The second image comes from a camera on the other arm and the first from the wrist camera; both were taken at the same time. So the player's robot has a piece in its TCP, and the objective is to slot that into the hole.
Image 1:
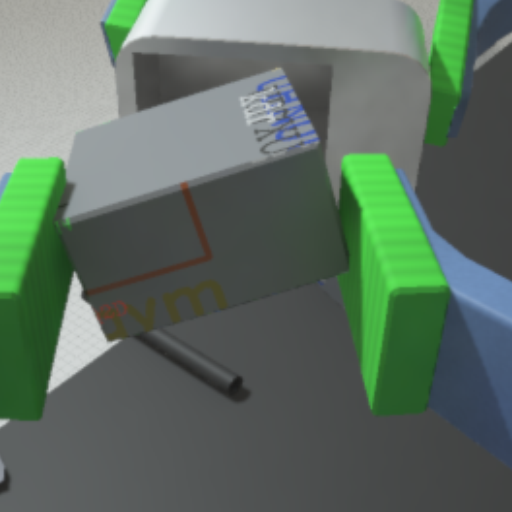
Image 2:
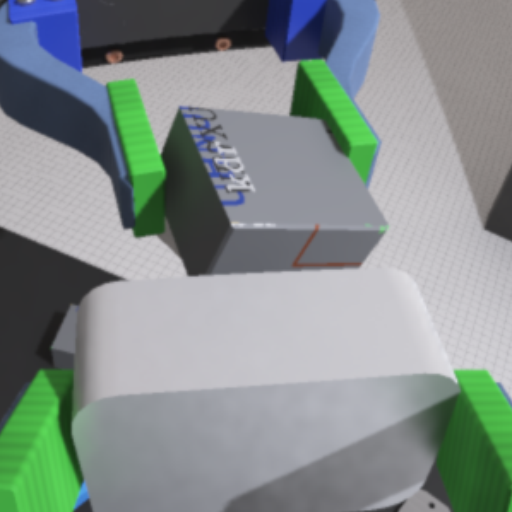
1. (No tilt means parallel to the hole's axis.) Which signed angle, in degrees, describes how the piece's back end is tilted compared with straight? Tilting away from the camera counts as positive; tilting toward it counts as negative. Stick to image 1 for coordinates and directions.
-16°
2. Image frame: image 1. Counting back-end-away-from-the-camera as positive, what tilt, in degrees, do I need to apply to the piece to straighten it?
16 degrees
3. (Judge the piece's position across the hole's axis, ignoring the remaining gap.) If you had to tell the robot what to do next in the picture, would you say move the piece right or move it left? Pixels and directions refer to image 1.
I'd say move it right.
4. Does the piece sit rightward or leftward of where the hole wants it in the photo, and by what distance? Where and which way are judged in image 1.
Leftward, 3.8 mm
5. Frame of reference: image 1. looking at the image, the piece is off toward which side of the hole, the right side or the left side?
the left side
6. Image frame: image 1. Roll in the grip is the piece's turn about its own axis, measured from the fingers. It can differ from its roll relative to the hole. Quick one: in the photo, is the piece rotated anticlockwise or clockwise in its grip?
It's rotated anticlockwise in its grip.
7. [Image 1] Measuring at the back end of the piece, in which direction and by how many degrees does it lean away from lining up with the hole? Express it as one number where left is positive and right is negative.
-9°
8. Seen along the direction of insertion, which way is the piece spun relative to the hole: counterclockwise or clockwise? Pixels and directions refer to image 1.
It's spun counterclockwise.
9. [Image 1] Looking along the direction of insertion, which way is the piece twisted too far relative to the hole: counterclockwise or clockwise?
counterclockwise
